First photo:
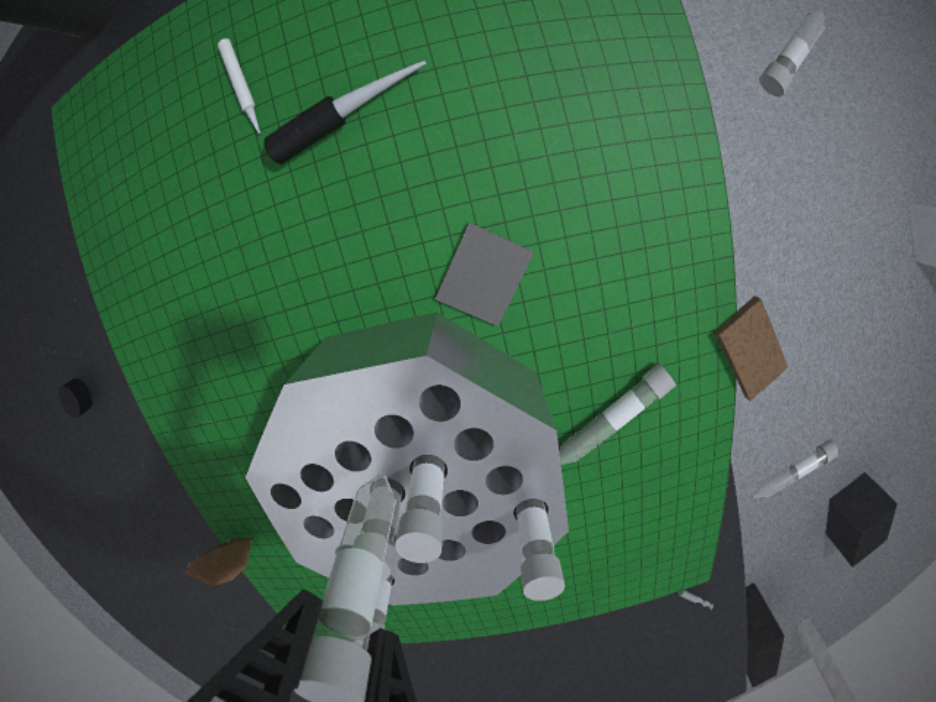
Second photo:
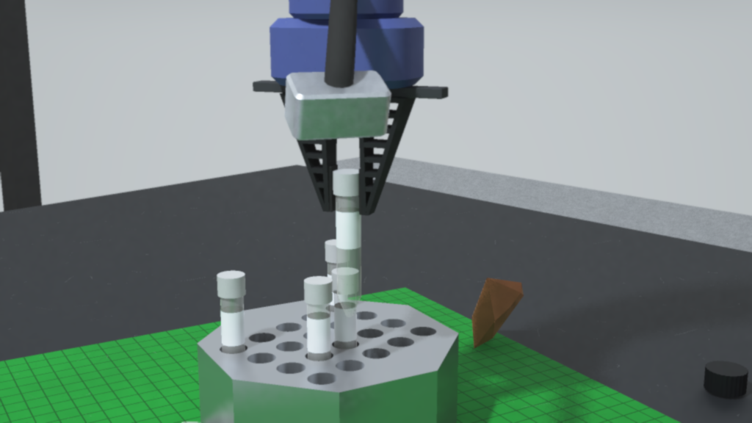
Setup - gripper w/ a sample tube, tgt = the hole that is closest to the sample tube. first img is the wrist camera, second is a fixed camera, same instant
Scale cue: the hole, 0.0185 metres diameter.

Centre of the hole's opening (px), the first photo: (393, 431)
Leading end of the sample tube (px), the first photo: (381, 477)
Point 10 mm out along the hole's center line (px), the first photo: (390, 443)
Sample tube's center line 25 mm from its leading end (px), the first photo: (370, 520)
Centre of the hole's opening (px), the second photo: (350, 365)
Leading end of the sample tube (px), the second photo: (349, 316)
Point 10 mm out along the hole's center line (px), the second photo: (350, 350)
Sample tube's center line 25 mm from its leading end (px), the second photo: (349, 278)
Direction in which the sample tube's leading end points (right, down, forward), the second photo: [0.00, 0.97, 0.23]
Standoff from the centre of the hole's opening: 32.5 mm
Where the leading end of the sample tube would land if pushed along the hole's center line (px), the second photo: (349, 364)
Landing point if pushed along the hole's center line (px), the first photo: (393, 433)
